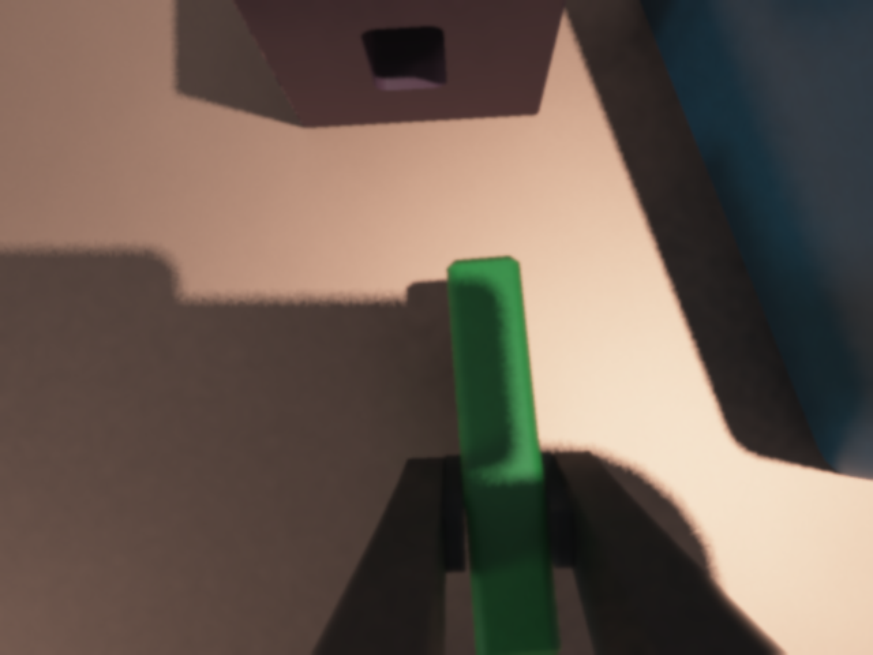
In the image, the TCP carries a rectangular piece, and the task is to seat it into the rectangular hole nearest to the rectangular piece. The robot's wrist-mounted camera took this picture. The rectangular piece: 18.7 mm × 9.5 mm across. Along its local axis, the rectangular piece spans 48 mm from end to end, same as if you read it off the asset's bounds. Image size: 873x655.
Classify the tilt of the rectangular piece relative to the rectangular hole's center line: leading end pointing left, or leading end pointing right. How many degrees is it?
left, 2°
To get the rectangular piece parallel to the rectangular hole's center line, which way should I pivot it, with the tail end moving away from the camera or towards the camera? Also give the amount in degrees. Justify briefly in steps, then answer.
If it were straight, the rectangular piece would be seen about 81° from end-on
It's seen about 69° from end-on
Its tail end leans 81 - 69 = 12° towards the camera, so its leading end points away from the camera
So: away, 12°
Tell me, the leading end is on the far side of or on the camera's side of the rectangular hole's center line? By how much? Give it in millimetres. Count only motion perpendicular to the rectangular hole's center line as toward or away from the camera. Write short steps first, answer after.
Leading end at (482, 280), rectangular hole at (406, 60)
Gap along the axis ≈ 30.5 mm
Pushed straight in, it lands at (471, 67)
Its miss has a component of 10.3 px away from the camera
Scale that way ≈ 3.01 px/mm
Offset = 10.3 / 3.01 = 3.4 mm
So: far side, 3.4 mm
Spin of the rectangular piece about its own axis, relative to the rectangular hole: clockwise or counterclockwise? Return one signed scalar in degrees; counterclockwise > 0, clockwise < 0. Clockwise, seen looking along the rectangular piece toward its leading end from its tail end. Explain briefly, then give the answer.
Across its leading end, its midline runs from (455, 282) to (509, 278)
Matched to the rectangular hole, that would run from (455, 282) to (509, 278)
So it's rolled about 0°
So: 0
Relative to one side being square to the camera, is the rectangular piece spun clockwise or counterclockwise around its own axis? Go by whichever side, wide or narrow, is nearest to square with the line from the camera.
clockwise
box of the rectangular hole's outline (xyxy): [358, 24, 447, 91]
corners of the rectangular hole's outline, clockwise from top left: (358, 29), (443, 24), (447, 87), (375, 91)
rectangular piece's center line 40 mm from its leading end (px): (510, 584)
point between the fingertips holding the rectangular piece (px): (498, 476)
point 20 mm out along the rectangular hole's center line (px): (412, 202)
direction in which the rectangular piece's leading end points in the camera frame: [-0.07, -0.95, 0.31]
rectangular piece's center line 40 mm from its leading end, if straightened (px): (497, 579)
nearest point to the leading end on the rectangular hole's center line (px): (416, 279)
